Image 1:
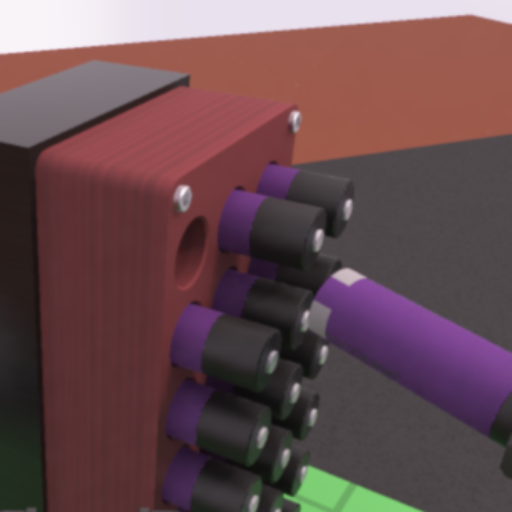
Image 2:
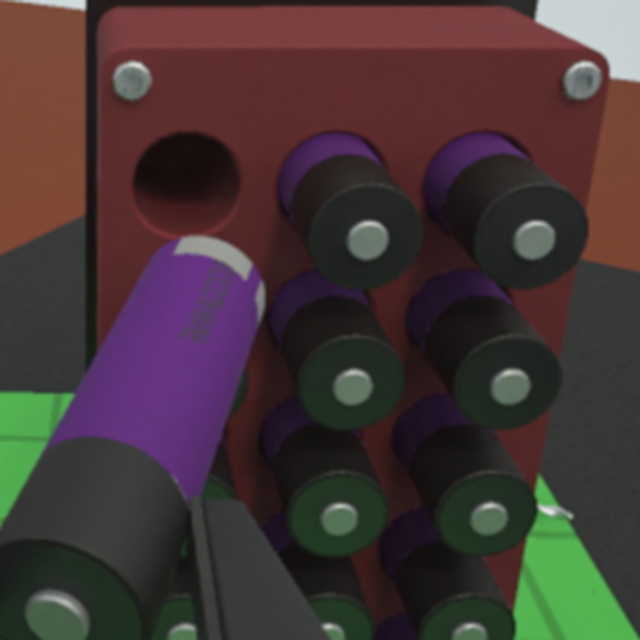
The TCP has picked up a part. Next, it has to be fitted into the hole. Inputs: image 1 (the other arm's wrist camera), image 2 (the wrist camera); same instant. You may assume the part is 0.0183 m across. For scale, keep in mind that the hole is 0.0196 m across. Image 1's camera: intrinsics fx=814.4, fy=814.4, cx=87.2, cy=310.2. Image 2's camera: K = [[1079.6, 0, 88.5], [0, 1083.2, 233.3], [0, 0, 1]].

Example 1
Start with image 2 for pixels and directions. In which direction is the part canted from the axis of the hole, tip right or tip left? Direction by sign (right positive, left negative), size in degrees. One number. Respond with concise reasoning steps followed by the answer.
Tip at (203, 291)
50 mm back along its center line: (104, 512)
If it were straight, that would be at (252, 490)
The difference has a component of 150.3 px left
At about 9.35 px/mm, that's 150.3 / 9.35 = 16.1 mm
Its back end leans asin(16.1 / 50) = 19° that way, so its tip points right
Answer: 19

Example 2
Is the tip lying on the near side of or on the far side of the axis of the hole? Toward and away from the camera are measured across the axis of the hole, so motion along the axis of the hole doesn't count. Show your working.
Image 2: tip at (203, 291), hole at (186, 186)
Image 1: tip at (330, 300), hole at (192, 253)
Let g be the gap along the axis, d the offset away from image 2's camera, and s the offset to the right in image 2
s ≈ -1.5 mm
In image 2 it looks 15.5 mm out along the axis: 0.34 g + 0.94 d + 0.01 s = 15.5
In image 1 it looks 36.6 mm out along the axis: 0.92 g + 0.26 d + 0.28 s = 36.6
Solving: g = 39.6 mm, d = 2.2 mm
Answer: far side
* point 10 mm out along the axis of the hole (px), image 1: (226, 262)
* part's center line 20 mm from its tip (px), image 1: (399, 339)
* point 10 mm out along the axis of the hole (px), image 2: (191, 205)
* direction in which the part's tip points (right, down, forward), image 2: [0.30, -0.43, 0.85]
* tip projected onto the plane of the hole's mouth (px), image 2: (181, 200)
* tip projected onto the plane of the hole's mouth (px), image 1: (190, 262)

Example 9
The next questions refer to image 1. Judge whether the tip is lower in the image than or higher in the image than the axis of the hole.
lower
